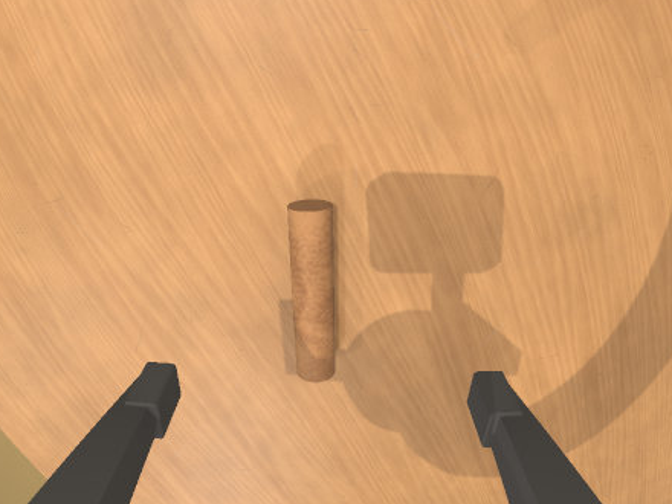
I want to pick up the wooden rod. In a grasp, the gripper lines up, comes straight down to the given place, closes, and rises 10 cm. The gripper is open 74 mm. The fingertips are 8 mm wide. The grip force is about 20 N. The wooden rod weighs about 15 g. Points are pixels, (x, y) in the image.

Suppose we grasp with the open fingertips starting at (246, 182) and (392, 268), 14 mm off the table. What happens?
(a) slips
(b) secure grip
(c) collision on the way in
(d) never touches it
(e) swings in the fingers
a
